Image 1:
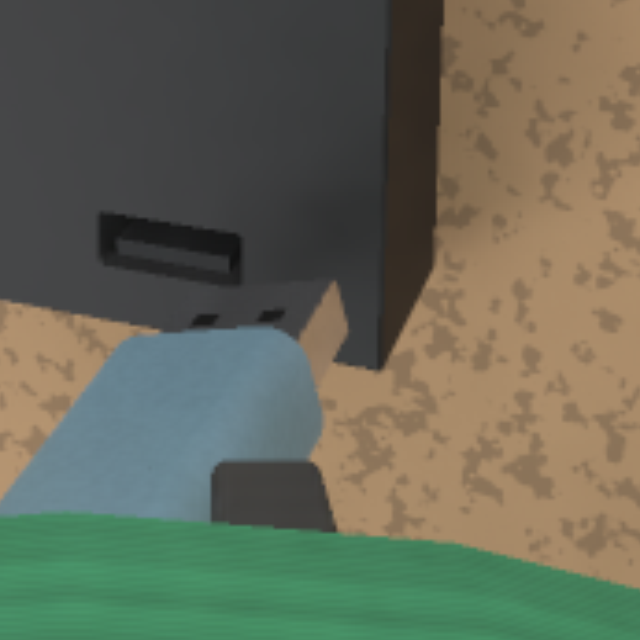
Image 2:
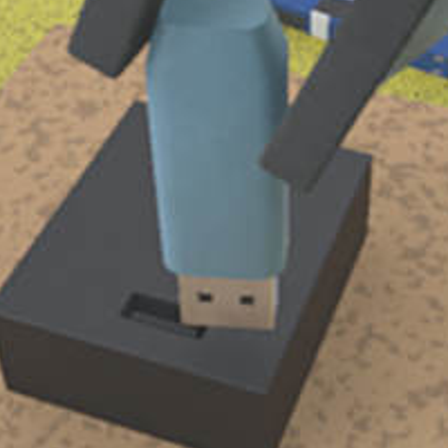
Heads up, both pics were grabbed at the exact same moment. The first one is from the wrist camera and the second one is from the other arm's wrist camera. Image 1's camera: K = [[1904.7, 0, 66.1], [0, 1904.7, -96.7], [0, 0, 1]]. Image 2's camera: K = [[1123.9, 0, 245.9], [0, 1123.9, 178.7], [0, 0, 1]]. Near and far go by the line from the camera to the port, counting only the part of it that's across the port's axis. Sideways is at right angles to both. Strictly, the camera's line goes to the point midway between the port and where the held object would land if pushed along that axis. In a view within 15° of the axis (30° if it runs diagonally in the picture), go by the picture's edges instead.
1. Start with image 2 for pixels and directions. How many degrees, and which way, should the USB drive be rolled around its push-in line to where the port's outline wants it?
15.2° clockwise.
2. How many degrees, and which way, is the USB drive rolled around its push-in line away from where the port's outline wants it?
15.2° counterclockwise.
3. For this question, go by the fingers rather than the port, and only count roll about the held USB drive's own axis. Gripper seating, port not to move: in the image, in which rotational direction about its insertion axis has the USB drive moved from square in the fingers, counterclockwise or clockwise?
Counterclockwise
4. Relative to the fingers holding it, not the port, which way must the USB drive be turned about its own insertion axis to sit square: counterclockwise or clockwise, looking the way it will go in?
Clockwise
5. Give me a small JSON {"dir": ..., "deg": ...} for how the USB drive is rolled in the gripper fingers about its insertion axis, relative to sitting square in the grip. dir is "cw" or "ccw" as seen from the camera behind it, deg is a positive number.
{"dir": "ccw", "deg": 16.6}
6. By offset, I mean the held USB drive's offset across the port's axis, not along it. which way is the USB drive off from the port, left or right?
right
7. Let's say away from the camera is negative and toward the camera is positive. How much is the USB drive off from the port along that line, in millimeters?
+5.1 mm
